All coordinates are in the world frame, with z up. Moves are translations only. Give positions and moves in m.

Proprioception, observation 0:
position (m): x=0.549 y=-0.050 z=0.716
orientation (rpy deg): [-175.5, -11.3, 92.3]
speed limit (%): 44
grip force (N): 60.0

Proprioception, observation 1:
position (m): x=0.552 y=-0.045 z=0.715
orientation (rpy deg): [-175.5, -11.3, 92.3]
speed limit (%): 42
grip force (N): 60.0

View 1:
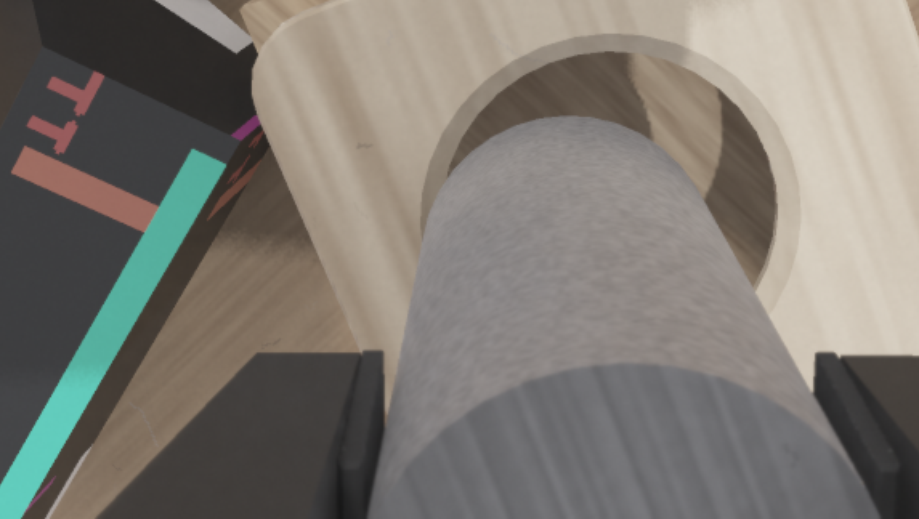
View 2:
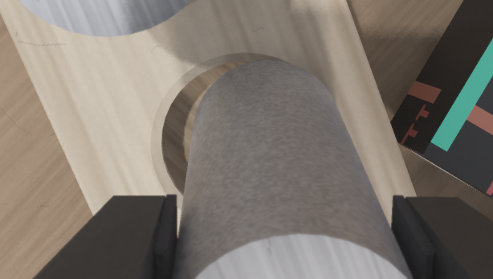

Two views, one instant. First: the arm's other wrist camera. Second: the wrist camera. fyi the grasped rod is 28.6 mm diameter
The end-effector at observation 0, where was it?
x=0.549 y=-0.050 z=0.716
